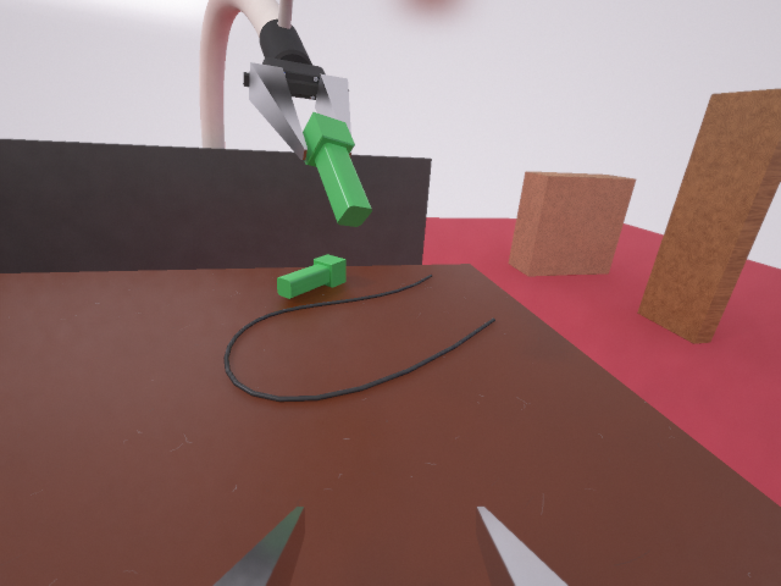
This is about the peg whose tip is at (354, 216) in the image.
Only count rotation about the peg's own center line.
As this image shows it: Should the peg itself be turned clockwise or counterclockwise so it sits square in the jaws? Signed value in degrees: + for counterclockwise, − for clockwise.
14.6
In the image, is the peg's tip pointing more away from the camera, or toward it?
Toward
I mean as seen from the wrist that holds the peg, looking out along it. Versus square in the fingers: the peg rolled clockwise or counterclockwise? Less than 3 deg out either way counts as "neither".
Counterclockwise
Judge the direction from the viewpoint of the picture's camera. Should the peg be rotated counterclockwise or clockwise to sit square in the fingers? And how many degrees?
Counterclockwise, 14.6 deg
